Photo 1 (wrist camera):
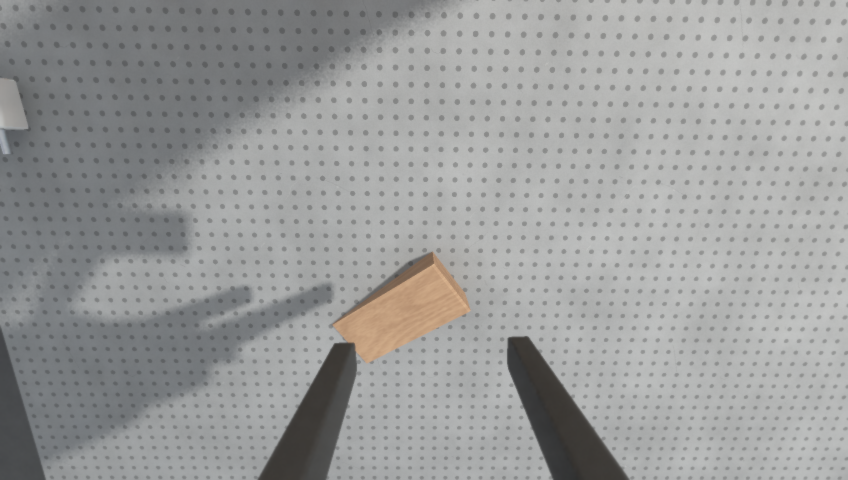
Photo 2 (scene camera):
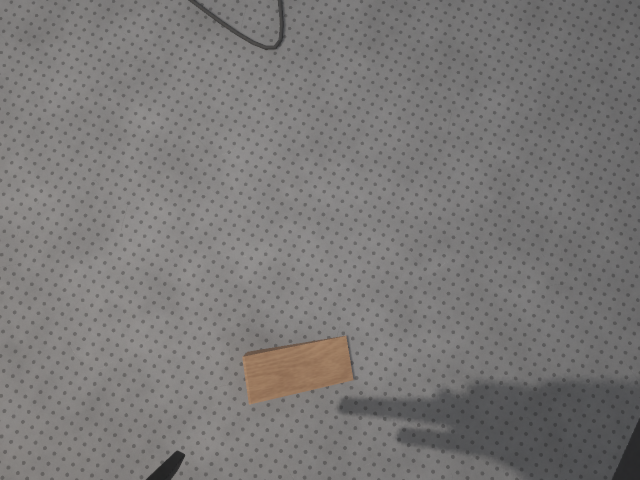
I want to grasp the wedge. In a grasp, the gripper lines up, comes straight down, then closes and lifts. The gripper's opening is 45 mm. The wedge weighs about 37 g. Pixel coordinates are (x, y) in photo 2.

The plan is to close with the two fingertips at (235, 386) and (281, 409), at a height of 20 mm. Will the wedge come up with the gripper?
No.
